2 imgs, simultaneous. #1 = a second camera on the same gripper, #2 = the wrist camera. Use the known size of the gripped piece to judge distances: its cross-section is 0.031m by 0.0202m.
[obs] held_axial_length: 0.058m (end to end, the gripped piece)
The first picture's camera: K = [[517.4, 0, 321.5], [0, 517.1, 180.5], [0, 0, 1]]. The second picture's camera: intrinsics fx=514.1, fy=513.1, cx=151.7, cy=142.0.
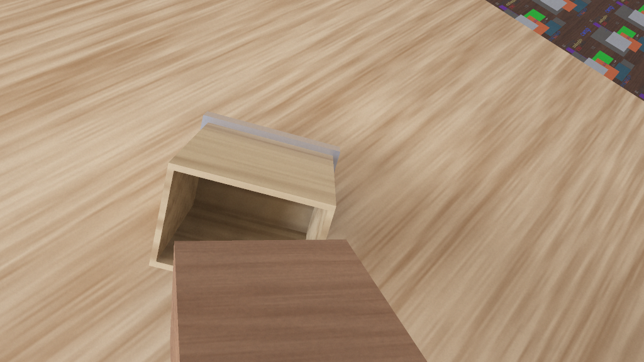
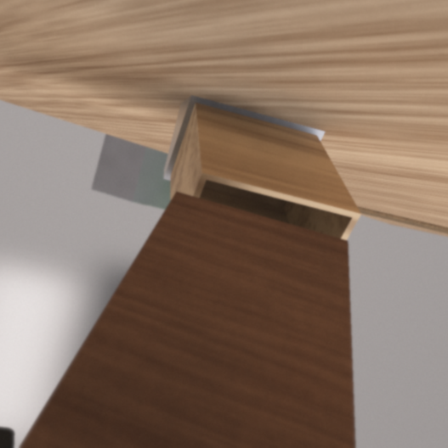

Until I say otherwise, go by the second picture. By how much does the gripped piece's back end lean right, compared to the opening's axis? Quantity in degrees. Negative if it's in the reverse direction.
-14
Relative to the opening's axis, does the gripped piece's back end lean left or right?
Left
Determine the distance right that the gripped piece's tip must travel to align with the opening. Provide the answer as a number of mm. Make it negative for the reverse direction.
3.7
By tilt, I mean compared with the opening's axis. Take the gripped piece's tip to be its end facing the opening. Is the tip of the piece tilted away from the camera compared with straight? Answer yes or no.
yes
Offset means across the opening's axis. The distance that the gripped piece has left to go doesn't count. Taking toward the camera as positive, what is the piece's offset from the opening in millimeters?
5.7 mm
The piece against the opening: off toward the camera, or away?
toward the camera
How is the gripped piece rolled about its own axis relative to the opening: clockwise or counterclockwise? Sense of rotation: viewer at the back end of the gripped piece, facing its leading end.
Counterclockwise
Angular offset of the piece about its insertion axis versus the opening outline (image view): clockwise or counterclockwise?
counterclockwise
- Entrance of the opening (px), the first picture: (240, 236)
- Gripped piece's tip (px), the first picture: (258, 287)
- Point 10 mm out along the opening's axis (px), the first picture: (232, 259)
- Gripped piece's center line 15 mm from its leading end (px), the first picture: (274, 340)
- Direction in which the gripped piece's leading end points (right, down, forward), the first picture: [-0.27, -0.38, 0.88]
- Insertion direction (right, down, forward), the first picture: [0.00, -0.32, 0.95]
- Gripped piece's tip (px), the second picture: (247, 259)
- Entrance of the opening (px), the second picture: (261, 238)
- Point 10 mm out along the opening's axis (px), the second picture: (269, 269)
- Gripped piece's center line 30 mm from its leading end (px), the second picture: (213, 383)
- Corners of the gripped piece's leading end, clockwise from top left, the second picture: (176, 190), (348, 239), (316, 327), (161, 276)
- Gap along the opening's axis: 12.6 mm
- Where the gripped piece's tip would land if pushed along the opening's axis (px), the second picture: (239, 220)
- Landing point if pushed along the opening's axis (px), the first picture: (265, 256)
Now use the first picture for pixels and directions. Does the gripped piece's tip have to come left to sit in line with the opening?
Yes
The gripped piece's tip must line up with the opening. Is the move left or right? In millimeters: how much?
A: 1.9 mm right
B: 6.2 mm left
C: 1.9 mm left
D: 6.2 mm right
B
